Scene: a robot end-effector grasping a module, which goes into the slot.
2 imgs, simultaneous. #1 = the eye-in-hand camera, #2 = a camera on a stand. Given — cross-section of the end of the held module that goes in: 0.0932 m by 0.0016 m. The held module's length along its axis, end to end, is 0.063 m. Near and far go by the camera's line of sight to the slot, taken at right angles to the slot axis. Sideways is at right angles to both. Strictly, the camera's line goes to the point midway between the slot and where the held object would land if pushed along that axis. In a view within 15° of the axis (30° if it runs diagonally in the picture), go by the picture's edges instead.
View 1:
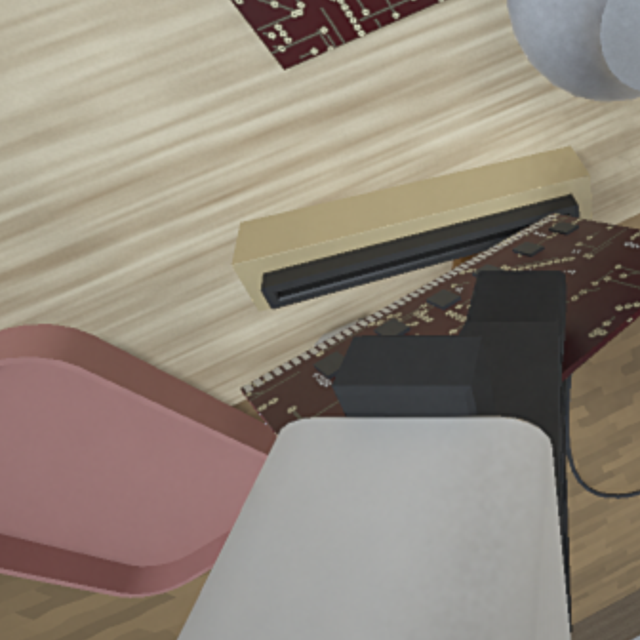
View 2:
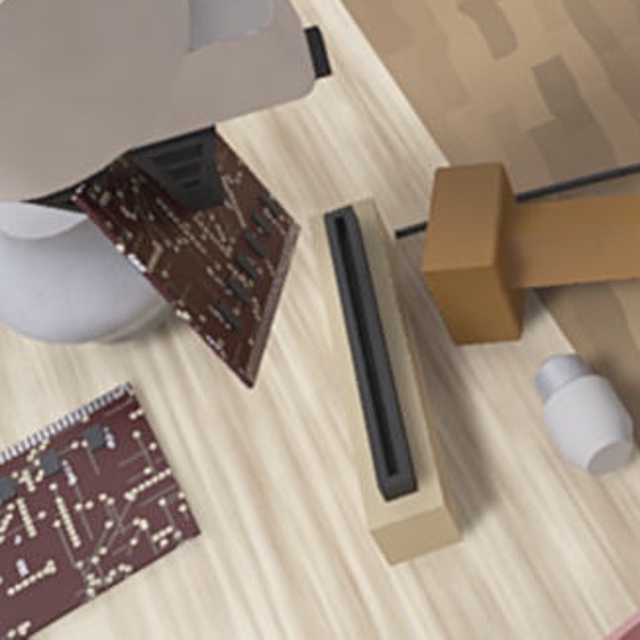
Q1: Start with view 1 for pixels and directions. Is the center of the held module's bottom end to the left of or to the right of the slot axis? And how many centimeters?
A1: 0.4 cm left
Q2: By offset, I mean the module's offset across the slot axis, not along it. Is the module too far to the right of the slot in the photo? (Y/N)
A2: N
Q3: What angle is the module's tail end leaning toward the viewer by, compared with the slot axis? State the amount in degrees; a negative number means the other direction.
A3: 23
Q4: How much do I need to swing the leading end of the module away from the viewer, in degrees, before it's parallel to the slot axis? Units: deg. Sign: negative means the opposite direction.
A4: -23
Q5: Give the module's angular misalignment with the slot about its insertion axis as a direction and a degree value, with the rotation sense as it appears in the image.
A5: clockwise 2 deg
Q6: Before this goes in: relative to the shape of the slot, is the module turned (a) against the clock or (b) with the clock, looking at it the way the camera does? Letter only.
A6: b
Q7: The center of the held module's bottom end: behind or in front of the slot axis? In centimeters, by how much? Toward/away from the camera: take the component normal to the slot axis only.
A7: 1.6 cm in front
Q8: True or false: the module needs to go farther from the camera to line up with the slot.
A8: True
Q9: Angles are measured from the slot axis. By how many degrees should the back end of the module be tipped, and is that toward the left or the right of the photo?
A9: 26°, toward the left.
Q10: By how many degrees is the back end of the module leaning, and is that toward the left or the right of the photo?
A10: 26°, toward the right.
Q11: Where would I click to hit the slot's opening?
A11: (435, 254)
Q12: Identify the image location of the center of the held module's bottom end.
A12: (428, 285)
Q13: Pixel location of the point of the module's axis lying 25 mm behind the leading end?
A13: (481, 307)
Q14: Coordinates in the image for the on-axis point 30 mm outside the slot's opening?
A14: (449, 321)
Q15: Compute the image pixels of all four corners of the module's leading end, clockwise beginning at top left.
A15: (251, 381), (547, 216), (548, 220), (254, 387)
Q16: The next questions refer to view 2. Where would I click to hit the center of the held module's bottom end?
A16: (278, 301)
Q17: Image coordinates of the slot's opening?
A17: (364, 336)
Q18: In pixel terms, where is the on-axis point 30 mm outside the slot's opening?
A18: (333, 274)
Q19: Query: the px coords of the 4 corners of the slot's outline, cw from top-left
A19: (335, 221), (343, 219), (396, 467), (387, 470)
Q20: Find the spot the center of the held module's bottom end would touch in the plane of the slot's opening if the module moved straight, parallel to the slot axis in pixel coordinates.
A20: (311, 361)
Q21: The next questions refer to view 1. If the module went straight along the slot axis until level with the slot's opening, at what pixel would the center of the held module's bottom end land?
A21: (416, 219)
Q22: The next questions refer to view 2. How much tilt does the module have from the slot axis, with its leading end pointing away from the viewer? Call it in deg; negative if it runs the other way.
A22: -32
